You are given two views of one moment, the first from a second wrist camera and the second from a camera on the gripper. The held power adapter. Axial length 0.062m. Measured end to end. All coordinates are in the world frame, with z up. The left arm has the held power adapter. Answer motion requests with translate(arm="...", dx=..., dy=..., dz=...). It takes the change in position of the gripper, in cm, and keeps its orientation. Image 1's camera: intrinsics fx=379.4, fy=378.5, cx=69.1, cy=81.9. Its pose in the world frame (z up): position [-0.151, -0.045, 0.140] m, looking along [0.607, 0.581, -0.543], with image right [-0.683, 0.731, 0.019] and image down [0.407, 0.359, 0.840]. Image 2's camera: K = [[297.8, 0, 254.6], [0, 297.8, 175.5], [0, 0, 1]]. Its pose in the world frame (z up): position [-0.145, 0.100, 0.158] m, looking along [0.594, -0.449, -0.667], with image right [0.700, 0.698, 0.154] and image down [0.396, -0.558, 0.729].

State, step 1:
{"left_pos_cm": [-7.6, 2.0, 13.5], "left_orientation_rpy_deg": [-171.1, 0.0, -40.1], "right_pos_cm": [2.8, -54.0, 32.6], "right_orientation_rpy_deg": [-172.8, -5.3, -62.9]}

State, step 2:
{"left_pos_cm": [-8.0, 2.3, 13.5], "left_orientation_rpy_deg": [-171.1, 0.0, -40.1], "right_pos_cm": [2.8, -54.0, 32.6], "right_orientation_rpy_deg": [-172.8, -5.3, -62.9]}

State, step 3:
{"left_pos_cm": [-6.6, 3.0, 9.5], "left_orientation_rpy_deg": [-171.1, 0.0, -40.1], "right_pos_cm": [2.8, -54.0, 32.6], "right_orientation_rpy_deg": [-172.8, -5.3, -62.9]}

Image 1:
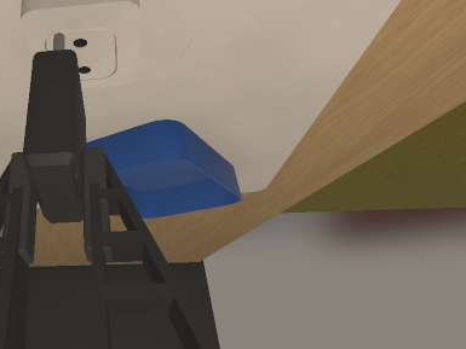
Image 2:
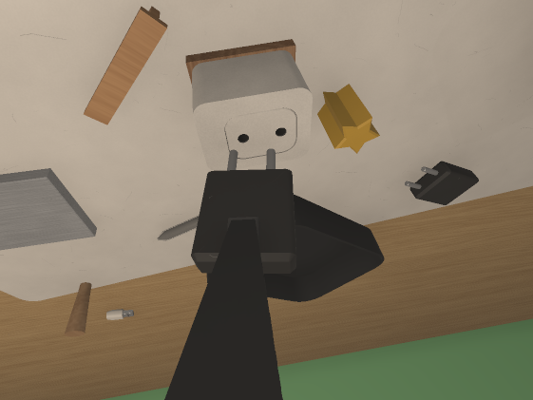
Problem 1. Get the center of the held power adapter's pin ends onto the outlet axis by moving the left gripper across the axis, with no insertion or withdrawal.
translate(arm="left", dx=-0.2, dy=1.0, dz=0.0)

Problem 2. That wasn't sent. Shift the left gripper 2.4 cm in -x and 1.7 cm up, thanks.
translate(arm="left", dx=-2.4, dy=0.0, dz=1.7)

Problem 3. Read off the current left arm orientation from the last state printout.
[-171.1, 0.0, -40.1]
